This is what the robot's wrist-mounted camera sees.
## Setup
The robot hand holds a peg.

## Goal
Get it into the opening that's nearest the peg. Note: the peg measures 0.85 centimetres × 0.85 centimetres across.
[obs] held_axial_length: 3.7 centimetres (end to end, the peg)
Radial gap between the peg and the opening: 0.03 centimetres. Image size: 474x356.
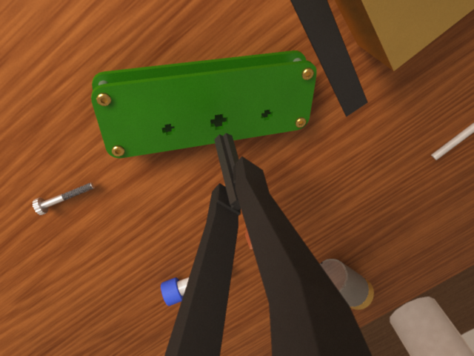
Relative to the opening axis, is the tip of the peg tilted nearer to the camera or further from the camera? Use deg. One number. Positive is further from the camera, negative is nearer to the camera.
-10
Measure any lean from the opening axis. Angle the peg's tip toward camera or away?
away
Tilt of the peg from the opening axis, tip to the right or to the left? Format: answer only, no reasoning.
right
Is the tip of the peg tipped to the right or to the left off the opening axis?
right
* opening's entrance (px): [219, 122]
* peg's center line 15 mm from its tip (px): [229, 163]
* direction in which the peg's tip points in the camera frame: [-0.22, -0.79, 0.58]
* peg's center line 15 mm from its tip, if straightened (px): [231, 158]
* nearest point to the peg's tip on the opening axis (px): [226, 139]
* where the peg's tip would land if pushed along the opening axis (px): [216, 122]
